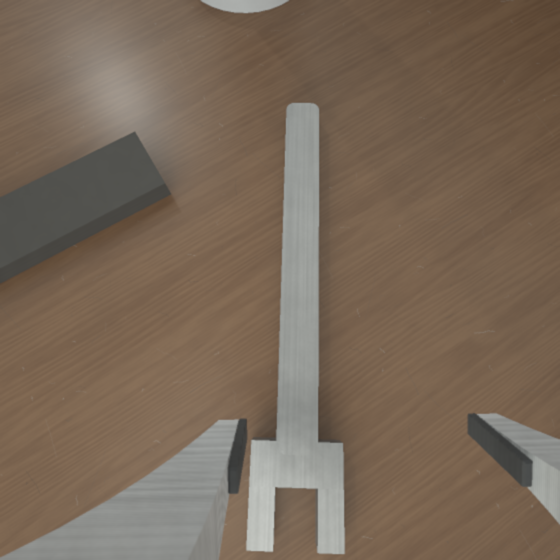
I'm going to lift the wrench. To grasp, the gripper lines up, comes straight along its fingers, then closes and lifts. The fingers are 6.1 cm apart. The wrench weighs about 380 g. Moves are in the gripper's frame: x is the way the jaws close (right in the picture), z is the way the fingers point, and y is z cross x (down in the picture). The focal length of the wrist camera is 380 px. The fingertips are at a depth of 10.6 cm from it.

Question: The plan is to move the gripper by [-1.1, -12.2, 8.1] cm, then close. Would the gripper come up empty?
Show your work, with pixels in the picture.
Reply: Open fingertips: [230, 94] and [361, 91]
Their height above the table: 4.3 cm
Way in: clear.
Between the pads: nothing. They close 3.3 cm short of it.
Answer: Yes

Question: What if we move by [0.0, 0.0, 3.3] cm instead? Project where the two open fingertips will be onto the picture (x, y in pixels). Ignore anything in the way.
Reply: [254, 385] and [421, 382]

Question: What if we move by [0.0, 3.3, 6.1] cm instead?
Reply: [260, 436] and [398, 433]
